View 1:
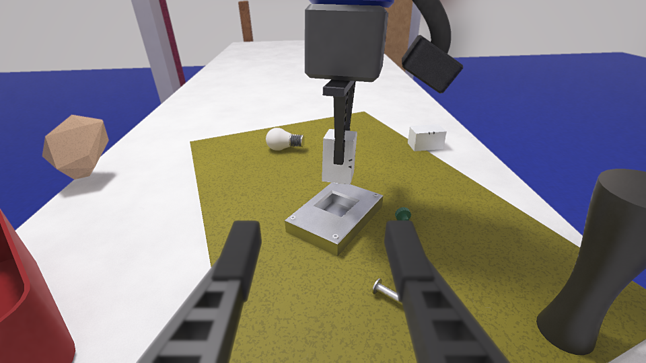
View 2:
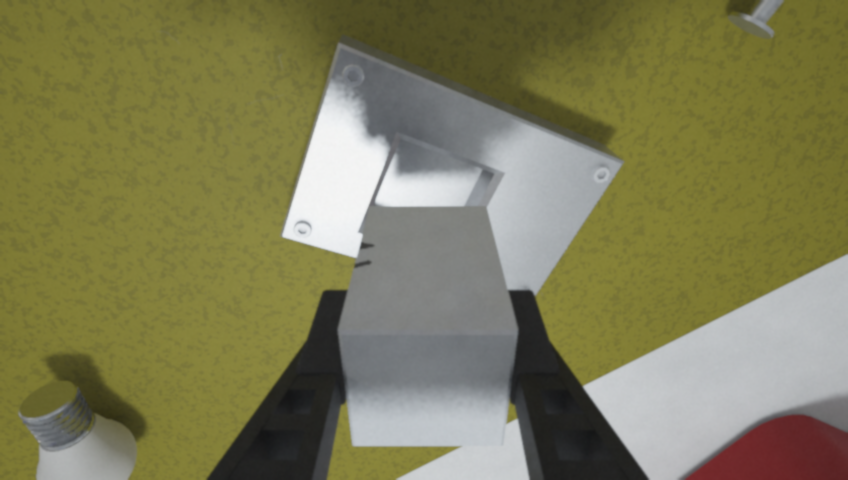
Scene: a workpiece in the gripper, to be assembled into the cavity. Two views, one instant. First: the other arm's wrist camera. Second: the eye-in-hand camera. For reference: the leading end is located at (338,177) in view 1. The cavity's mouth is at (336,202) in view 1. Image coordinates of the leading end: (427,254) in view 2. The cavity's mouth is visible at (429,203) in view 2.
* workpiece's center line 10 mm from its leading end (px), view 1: (338,167)
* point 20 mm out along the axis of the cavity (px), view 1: (336,185)
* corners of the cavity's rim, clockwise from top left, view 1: (316,205), (332,191), (357,200), (341,215)
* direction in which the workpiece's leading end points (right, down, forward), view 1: [-0.03, 0.89, 0.46]
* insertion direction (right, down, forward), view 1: [0.02, 0.85, 0.53]
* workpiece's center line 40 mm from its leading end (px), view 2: (427,387)
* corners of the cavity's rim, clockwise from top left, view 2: (401,141), (496,176), (454,256), (365,229)
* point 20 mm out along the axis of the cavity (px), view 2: (437,240)
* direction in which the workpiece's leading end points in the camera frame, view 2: [0.00, -0.49, 0.87]
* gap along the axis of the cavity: 27.5 mm
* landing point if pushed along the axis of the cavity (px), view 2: (419,201)
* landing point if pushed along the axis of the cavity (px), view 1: (338,201)
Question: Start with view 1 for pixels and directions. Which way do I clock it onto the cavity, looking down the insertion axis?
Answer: Clockwise
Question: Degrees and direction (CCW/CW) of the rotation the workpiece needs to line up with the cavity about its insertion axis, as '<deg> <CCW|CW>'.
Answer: 23 CW
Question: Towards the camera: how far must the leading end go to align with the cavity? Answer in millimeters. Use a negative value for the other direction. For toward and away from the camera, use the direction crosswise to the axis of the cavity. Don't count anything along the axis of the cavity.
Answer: 2.8
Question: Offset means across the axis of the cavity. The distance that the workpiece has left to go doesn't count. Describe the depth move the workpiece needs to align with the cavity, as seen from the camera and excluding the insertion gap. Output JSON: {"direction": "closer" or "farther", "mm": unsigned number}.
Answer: {"direction": "closer", "mm": 2.8}
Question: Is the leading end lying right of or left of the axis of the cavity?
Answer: right
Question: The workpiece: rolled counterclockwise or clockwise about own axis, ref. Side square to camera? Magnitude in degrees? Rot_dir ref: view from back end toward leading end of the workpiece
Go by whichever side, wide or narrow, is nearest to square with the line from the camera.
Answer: clockwise, 8°
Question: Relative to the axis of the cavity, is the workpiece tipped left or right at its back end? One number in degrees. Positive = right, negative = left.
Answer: 3
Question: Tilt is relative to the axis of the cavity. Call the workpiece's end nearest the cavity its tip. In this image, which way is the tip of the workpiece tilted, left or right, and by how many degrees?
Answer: Left, 3 degrees
